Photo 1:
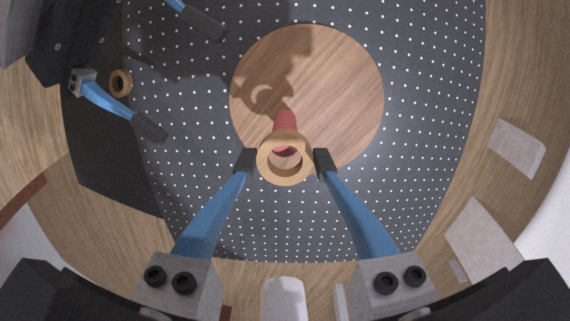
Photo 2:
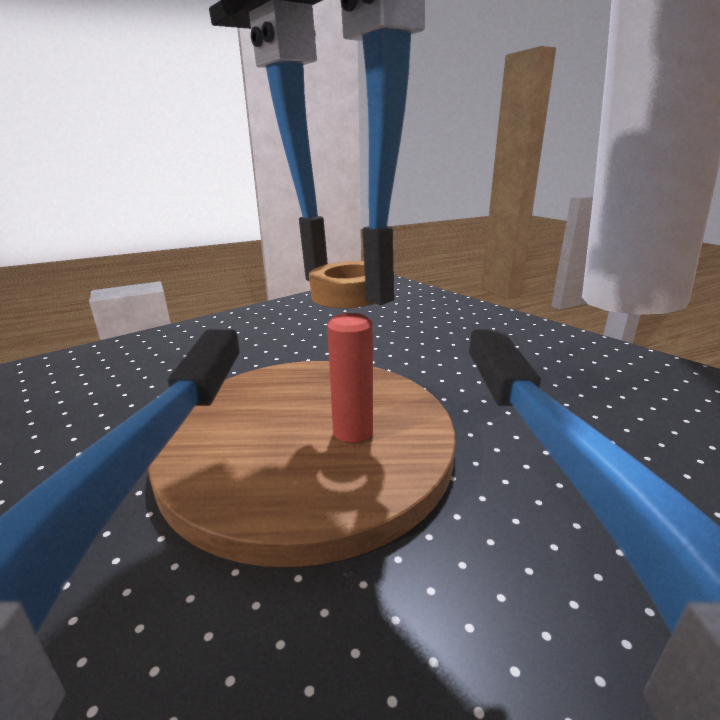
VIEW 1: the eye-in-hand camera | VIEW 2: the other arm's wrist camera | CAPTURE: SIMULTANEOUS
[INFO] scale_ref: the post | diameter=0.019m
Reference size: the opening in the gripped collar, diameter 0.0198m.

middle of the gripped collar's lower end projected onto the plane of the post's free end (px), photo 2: [351, 318]
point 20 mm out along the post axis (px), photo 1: [283, 160]
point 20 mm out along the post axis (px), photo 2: [348, 271]
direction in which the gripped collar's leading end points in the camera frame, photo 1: [0.00, -0.44, 0.90]
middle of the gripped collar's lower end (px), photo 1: [285, 154]
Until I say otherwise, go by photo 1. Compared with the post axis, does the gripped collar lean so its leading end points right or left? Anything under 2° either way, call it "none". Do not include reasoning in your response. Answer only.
none
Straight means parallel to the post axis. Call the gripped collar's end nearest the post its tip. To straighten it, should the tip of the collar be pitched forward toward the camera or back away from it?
The tip should be pitched forward toward the camera.
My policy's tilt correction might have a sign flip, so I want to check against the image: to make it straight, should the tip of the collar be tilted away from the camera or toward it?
The tip should be tilted toward the camera.
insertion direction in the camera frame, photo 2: [0.02, 0.90, 0.43]
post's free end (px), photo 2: [349, 319]
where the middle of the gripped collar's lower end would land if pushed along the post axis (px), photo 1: [285, 147]
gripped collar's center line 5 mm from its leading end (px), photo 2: [349, 282]
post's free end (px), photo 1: [284, 145]
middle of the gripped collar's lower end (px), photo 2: [350, 294]
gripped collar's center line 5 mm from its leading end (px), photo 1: [285, 158]
